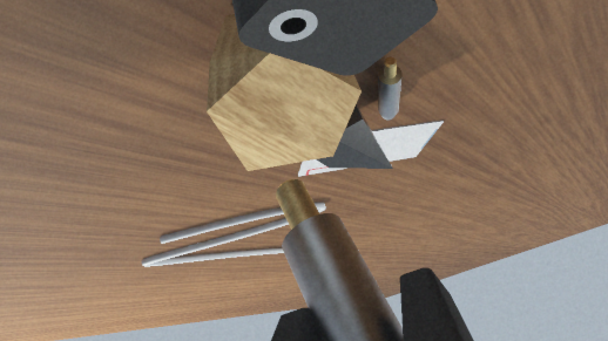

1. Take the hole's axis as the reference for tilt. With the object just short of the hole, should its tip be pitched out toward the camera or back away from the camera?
Out toward the camera
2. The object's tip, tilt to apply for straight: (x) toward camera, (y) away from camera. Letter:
x
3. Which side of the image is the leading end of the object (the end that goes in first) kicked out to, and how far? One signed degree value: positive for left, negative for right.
13°
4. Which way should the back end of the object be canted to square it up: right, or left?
It should be canted left.
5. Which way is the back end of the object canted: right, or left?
It's canted right.
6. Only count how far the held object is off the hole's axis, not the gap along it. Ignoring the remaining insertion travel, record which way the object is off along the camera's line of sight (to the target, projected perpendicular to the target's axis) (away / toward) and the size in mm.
Away, 1 mm
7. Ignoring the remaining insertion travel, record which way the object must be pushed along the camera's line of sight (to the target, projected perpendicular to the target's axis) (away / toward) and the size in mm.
Toward, 1 mm
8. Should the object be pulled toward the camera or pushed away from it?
pulled
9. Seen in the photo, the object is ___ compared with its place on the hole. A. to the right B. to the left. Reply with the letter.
B
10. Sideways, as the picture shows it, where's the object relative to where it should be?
Too far left
